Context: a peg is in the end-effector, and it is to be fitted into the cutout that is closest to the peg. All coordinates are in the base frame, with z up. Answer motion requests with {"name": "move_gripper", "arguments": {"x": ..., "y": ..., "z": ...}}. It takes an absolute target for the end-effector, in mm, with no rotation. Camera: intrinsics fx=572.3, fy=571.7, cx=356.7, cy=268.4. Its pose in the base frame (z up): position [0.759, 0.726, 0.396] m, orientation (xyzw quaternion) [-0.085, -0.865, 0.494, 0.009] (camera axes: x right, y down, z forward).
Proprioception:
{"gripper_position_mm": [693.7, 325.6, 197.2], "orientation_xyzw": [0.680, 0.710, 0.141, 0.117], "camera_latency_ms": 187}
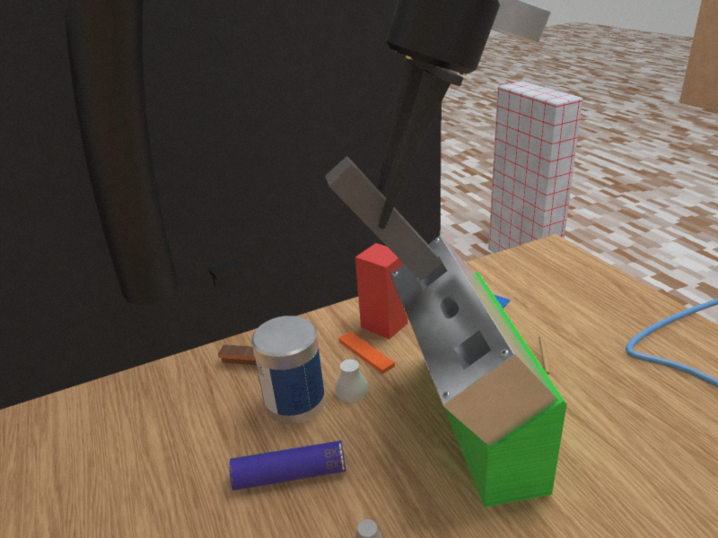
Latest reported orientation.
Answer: [0.680, 0.710, 0.141, 0.117]
